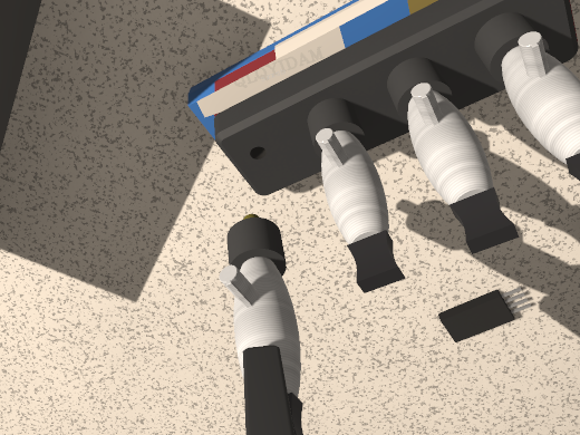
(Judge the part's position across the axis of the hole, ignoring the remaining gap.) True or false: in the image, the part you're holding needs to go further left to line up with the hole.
False
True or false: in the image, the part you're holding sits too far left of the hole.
True
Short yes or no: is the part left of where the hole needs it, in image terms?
Yes
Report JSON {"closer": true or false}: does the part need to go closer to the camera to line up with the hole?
{"closer": false}
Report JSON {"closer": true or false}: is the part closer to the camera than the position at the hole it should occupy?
{"closer": true}
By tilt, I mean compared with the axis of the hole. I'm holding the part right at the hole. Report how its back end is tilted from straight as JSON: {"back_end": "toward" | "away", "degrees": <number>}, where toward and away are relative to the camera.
{"back_end": "toward", "degrees": 4}
